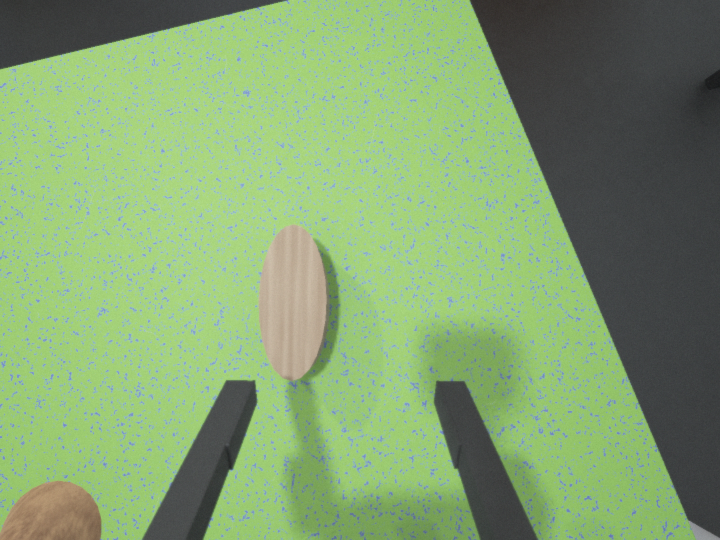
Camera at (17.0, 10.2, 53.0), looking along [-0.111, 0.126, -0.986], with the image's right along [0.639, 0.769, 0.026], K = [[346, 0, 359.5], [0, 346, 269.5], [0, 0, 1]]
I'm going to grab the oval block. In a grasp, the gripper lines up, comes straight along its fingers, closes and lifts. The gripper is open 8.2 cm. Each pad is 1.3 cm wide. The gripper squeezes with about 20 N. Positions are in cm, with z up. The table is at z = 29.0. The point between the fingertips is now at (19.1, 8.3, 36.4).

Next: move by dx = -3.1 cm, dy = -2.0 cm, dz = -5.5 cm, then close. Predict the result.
It's held firmly, and lifts cleanly.

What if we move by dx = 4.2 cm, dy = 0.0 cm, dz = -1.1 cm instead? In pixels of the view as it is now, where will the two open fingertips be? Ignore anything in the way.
(316, 457) and (487, 457)

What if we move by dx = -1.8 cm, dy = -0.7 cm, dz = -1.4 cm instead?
(231, 367) and (394, 368)
